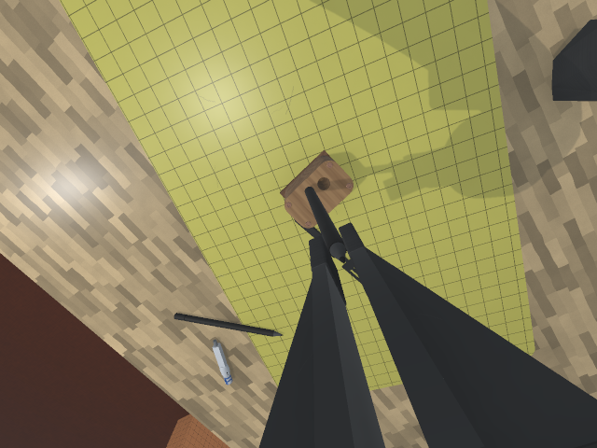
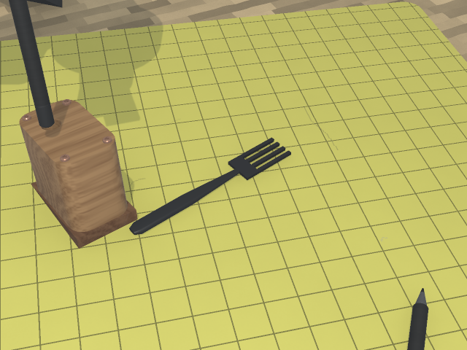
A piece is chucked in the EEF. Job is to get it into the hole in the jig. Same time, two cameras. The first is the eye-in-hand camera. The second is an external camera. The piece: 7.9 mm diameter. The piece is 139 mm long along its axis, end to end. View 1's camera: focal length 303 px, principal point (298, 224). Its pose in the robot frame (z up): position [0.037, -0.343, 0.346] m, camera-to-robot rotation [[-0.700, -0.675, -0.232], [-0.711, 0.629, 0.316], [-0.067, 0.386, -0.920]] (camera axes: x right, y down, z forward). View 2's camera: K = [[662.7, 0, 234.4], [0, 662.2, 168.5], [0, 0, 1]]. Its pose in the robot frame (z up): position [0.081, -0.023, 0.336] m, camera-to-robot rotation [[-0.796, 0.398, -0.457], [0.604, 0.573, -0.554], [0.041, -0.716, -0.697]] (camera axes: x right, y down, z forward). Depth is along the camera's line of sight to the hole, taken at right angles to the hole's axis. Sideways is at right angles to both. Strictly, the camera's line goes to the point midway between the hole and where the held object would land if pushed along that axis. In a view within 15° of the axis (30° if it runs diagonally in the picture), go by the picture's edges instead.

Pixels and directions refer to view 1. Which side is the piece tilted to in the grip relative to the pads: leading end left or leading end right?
Left
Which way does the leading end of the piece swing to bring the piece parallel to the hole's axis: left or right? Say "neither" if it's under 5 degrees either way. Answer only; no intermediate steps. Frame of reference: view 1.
neither
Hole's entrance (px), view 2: (51, 124)
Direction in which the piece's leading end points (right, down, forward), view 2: [0.03, 0.81, 0.59]
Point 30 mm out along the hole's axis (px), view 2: (39, 76)
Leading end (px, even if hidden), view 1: (309, 191)
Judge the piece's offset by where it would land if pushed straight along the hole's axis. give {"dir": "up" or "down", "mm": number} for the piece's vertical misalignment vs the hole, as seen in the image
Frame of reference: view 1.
{"dir": "down", "mm": 4.3}
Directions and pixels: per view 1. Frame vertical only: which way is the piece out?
Toward the bottom
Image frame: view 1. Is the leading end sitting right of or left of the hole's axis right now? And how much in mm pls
12.8 mm left
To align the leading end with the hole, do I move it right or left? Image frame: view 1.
Right
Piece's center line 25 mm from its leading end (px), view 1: (312, 197)
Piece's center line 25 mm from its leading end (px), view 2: (37, 82)
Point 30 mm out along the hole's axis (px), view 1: (328, 190)
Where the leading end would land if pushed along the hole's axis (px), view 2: (50, 138)
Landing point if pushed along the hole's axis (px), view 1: (308, 189)
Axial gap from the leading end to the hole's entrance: 8.7 mm
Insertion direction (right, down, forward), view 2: [0.04, 0.78, 0.62]
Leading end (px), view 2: (47, 124)
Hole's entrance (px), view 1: (323, 183)
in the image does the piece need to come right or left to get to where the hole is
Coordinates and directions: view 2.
right
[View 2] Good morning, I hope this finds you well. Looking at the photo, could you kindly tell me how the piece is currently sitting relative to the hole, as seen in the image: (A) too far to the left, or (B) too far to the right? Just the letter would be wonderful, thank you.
A
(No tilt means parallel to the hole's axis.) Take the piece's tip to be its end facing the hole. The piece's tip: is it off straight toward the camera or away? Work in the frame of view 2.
Toward, by 1.9°.
